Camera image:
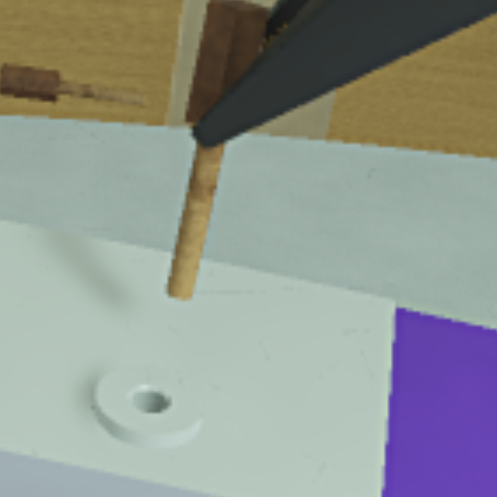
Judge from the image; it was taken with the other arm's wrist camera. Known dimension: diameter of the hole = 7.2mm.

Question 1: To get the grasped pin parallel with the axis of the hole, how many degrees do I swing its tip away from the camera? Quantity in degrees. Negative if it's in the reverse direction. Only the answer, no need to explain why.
16
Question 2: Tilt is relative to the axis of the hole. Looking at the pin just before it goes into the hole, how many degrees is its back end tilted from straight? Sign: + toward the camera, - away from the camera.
-16°
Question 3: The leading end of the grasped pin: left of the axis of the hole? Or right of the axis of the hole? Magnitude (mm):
right, 2.1 mm
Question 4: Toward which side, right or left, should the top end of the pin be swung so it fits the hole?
left
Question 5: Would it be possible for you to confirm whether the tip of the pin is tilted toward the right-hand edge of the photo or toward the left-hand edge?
It is tilted toward the left-hand edge.
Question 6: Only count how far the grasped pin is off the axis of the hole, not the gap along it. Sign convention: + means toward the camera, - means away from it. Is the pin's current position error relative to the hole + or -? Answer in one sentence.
The error is -.
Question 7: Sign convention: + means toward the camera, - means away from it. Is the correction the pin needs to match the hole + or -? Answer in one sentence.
The correction is +.
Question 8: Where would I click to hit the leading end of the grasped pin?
[178, 295]
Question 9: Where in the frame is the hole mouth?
[149, 399]
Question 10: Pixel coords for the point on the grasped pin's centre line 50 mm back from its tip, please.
[229, 53]
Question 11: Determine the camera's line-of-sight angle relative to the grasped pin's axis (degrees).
72°
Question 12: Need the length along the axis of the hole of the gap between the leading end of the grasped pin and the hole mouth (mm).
8.8 mm
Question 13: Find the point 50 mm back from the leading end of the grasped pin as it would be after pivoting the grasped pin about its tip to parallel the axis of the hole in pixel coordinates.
[215, 75]
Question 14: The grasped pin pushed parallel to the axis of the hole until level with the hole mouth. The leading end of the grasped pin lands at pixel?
[172, 330]
